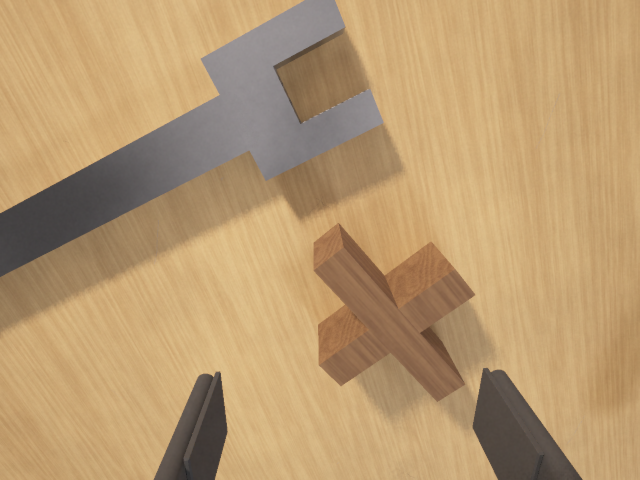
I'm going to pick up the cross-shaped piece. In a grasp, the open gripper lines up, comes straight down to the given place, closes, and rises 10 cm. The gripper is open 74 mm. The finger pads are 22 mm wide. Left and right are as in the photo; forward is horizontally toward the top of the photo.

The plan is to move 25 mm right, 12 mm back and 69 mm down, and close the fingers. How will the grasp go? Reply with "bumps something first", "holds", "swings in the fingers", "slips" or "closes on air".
holds
